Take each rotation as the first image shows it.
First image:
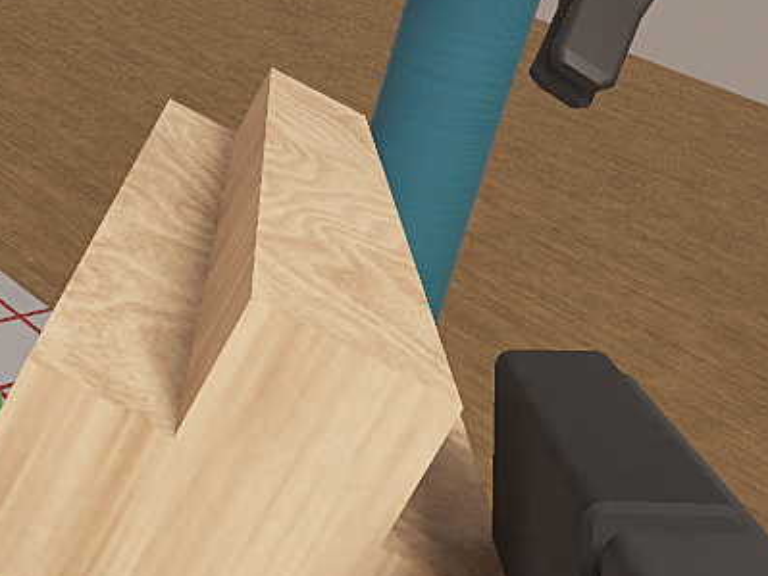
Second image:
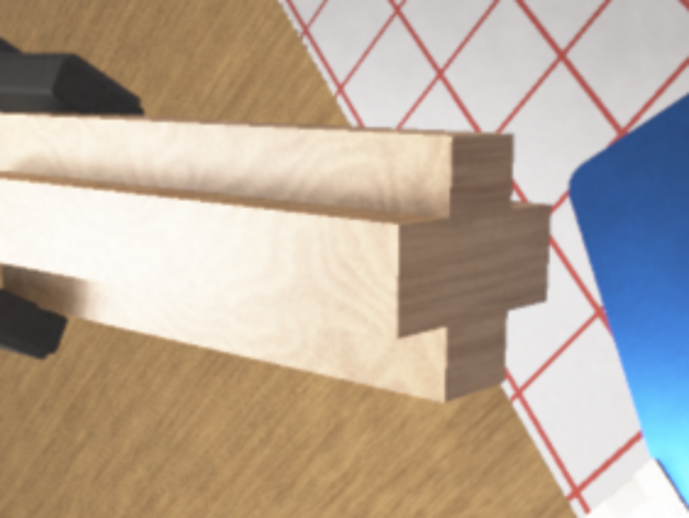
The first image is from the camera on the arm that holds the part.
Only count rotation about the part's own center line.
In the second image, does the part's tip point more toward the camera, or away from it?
Toward
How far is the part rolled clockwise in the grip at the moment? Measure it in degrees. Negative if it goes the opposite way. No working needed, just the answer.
28.0
